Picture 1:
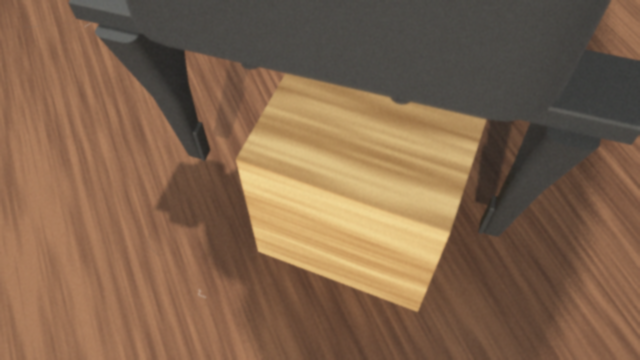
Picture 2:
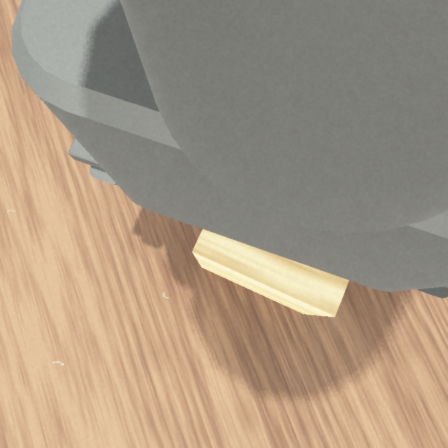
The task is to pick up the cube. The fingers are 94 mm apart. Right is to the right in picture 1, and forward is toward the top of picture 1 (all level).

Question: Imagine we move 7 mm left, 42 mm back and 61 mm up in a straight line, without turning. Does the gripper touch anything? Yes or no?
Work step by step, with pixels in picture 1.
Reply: Path of the gripper's tip: (338, 189) to (314, 216)
Height above the table: 15 mm to 77 mm
Nothing is in the way.
Answer: No
